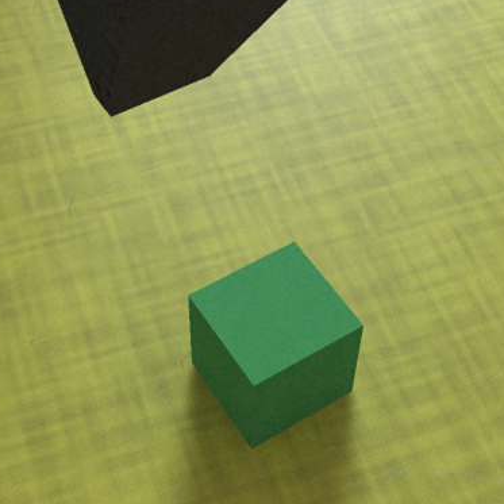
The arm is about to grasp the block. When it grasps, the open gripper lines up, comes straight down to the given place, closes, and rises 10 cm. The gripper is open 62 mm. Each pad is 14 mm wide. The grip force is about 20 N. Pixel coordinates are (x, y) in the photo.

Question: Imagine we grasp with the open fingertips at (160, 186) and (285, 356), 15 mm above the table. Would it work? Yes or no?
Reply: No
